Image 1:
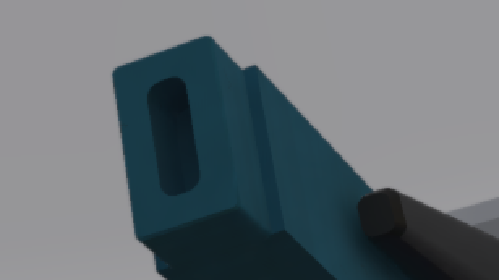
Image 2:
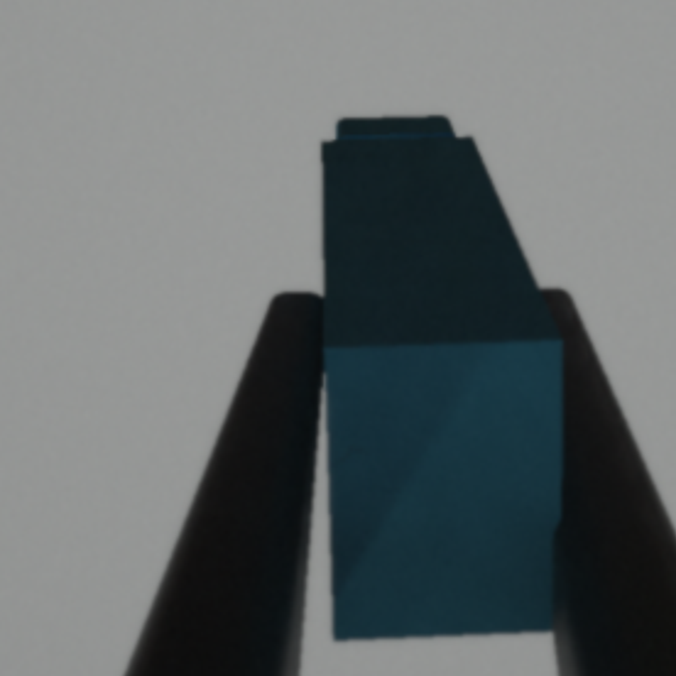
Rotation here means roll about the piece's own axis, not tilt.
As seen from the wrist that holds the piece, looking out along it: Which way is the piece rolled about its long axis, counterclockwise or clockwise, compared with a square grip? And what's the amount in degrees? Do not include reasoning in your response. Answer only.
0 degrees
